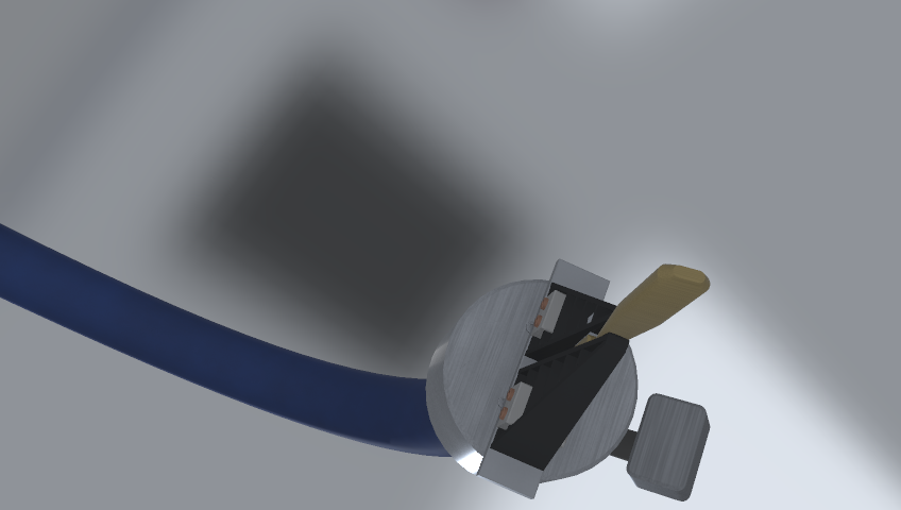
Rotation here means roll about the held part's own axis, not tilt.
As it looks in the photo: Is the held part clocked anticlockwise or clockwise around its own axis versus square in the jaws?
Anticlockwise

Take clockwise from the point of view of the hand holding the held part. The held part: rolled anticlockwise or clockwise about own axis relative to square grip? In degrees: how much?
Clockwise, 8 degrees

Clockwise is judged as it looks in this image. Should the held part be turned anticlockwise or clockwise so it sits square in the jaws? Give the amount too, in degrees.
Clockwise, 8 degrees

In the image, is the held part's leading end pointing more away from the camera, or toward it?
Toward
